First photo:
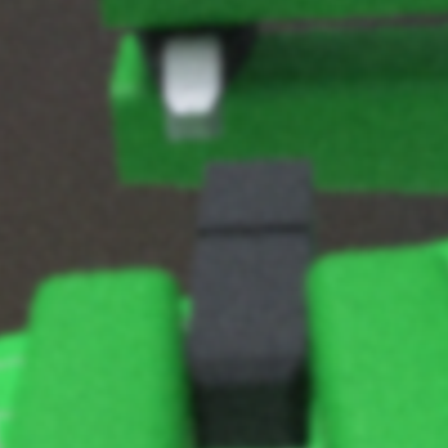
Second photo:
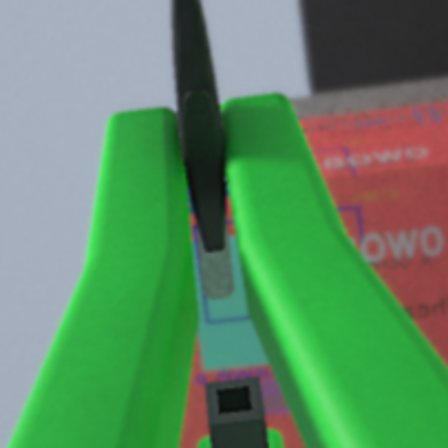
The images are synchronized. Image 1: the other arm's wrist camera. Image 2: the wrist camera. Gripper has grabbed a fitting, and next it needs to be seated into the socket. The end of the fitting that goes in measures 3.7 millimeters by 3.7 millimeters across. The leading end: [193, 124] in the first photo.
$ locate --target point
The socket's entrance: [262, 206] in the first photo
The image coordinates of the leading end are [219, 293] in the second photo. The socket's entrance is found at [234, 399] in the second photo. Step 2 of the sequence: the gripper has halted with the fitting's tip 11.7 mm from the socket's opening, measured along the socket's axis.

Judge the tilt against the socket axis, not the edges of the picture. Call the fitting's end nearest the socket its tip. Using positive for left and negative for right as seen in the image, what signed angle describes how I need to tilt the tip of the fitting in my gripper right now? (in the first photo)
3°
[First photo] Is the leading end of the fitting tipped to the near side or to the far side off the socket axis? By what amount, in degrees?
Near side, 1°
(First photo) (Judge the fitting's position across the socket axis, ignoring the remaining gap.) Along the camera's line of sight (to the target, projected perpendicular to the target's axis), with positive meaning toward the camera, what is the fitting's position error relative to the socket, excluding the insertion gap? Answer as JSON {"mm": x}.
{"mm": -0.6}
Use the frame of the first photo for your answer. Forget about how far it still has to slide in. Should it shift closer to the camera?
Yes
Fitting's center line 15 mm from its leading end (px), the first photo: [194, 36]
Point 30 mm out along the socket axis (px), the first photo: [275, 16]
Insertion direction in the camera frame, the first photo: [-0.05, 0.46, -0.89]
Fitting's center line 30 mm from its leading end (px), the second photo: [193, 64]
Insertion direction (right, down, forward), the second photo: [0.11, 0.89, 0.43]
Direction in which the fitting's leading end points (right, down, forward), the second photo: [0.11, 0.92, 0.38]
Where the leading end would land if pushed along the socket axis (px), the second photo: [228, 368]
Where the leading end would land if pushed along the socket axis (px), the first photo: [181, 206]
